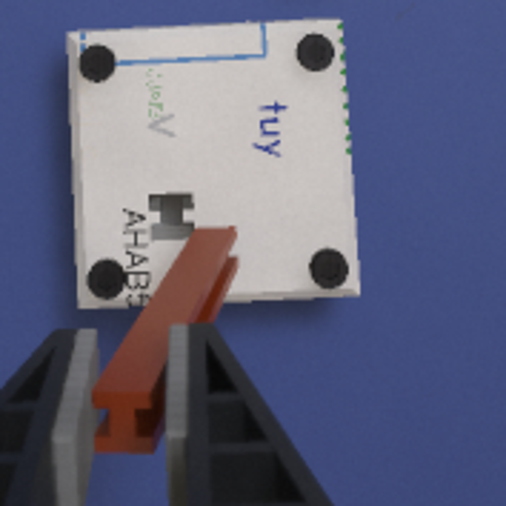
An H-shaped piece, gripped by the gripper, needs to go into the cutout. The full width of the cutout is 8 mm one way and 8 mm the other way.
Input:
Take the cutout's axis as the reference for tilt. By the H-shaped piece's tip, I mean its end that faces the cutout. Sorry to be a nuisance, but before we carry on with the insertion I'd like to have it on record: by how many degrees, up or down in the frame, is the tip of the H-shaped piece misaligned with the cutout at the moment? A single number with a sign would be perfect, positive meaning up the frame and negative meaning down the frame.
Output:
+4°
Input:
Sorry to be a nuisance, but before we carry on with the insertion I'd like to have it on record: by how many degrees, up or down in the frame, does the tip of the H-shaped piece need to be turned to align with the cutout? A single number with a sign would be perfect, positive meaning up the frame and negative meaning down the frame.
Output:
-4°
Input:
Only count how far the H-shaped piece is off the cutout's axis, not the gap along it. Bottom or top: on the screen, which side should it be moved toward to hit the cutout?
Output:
top
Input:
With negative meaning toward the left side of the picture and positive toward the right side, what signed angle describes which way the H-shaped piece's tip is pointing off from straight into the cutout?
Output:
+10°
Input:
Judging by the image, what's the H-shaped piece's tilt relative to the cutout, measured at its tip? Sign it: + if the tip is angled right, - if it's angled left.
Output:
10°
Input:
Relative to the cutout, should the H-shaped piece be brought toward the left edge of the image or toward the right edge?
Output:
It should be brought toward the left edge.
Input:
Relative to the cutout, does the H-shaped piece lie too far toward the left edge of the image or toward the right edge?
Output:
It lies too far toward the right edge.
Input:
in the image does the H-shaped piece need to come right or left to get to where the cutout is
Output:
left
